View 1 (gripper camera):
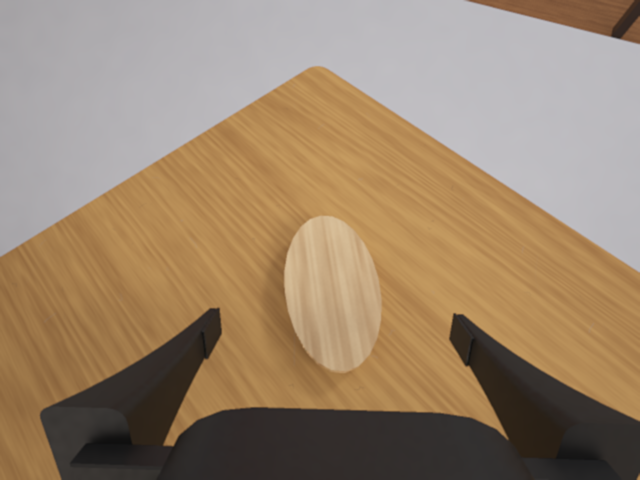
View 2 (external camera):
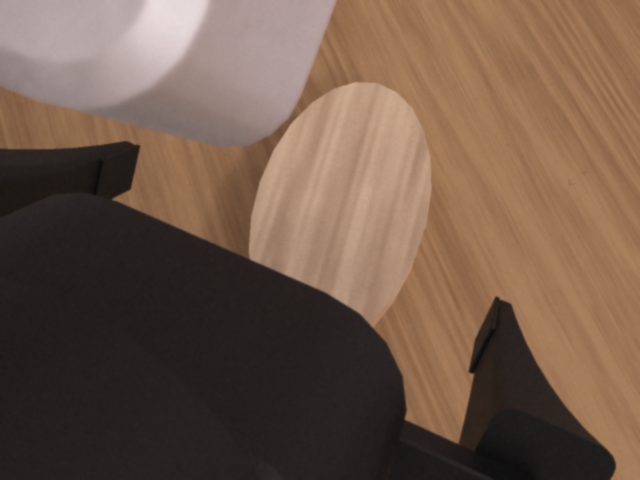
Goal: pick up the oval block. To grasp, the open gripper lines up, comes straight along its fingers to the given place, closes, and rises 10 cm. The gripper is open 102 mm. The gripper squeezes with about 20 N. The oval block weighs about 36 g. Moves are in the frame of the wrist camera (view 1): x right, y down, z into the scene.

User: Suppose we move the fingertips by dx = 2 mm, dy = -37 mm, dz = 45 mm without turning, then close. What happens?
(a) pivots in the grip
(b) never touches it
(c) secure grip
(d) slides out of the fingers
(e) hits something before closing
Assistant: b
